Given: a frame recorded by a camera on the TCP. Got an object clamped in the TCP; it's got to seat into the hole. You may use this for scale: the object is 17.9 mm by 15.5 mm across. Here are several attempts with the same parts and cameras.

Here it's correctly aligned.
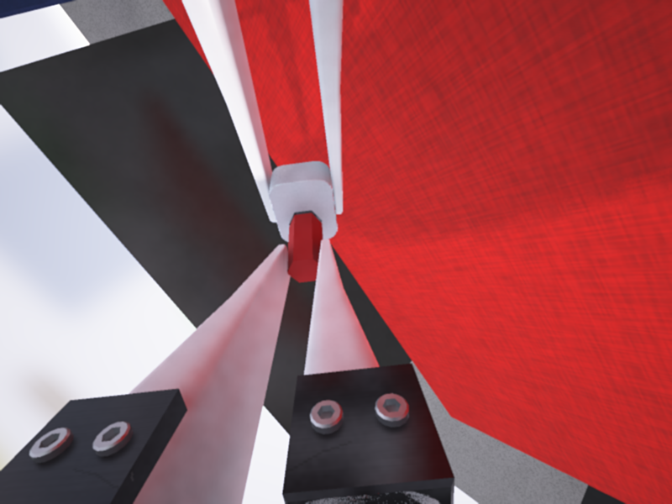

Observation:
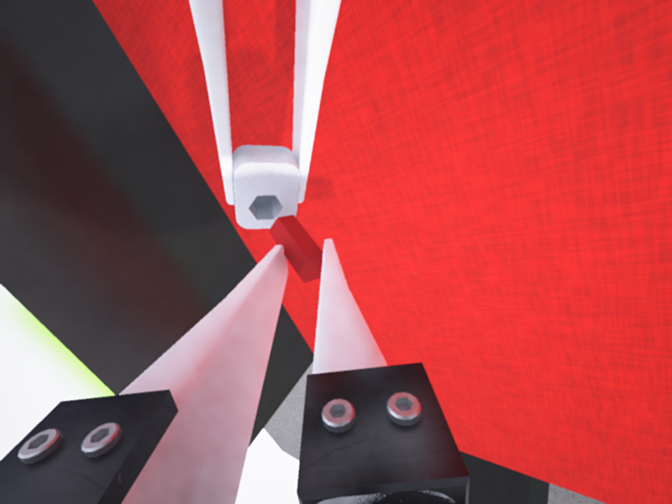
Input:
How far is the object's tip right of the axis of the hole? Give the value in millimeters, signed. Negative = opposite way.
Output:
6.8

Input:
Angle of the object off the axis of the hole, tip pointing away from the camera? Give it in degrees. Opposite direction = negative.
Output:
-3

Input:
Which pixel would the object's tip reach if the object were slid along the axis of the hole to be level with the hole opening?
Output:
(281, 216)

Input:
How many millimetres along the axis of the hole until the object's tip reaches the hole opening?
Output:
9.7 mm

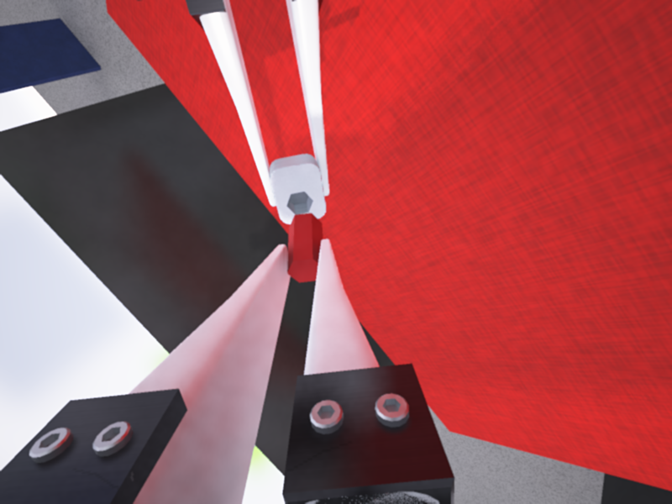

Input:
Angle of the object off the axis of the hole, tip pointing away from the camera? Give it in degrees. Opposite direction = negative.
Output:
-9

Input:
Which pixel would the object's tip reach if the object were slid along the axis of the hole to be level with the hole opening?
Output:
(298, 191)

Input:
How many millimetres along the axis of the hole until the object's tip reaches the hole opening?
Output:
41.9 mm

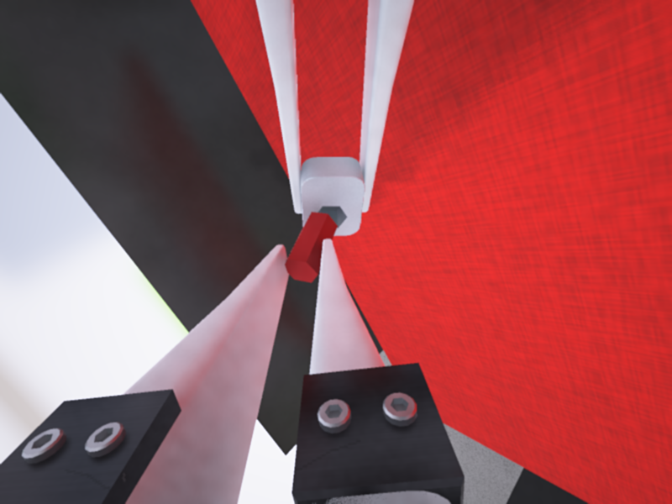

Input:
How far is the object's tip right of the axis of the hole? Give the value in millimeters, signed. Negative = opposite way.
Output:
-5.1

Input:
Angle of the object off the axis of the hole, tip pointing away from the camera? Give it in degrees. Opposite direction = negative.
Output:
-1

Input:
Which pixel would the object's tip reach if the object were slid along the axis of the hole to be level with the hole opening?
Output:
(321, 218)

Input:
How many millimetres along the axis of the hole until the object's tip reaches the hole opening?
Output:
4.4 mm

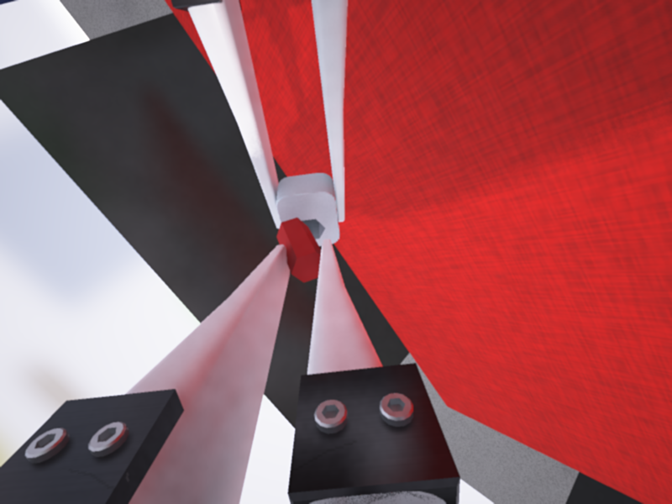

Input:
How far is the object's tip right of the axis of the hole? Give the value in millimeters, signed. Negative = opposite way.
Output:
-9.8

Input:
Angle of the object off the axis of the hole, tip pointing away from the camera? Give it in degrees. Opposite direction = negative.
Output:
12

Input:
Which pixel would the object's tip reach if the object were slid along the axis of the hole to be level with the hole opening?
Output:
(292, 221)

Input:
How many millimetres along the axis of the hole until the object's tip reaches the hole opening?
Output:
8.2 mm

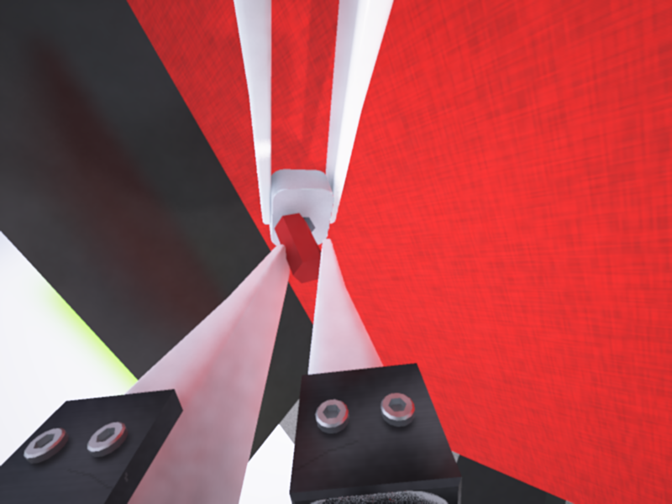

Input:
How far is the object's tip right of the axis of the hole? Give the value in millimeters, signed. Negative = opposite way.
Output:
-4.4

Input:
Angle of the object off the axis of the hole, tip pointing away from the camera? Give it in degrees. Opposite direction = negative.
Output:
-3

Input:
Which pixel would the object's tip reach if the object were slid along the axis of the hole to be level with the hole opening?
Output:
(290, 222)

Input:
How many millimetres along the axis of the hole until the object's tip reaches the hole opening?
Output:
2.4 mm

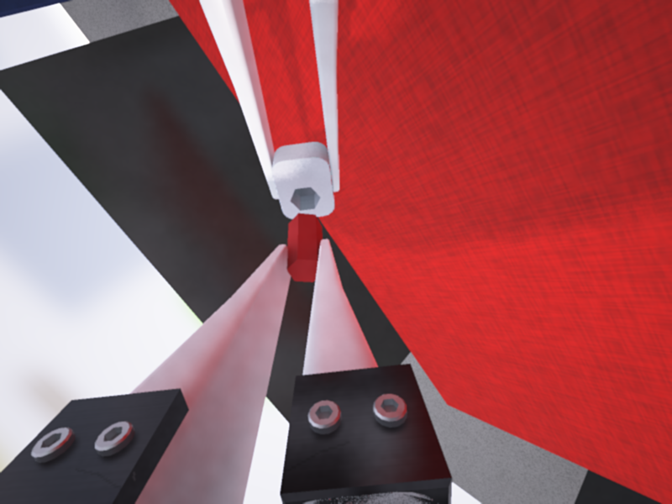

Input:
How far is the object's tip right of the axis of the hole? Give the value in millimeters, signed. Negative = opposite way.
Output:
0.0

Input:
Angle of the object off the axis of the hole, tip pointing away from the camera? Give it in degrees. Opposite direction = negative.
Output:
0

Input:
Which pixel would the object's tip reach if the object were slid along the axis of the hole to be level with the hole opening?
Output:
(305, 199)

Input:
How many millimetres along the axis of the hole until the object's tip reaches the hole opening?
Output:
23.3 mm
